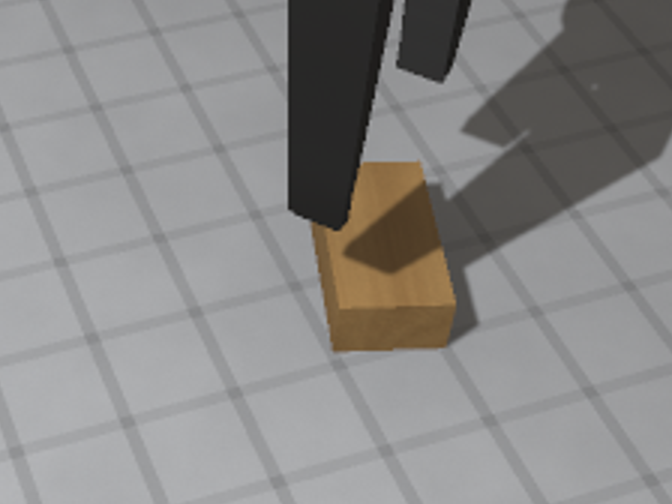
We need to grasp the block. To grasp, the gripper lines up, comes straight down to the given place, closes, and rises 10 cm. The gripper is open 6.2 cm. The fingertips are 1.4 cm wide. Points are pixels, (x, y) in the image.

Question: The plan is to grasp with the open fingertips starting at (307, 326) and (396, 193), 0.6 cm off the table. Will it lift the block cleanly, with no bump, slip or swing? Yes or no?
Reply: No
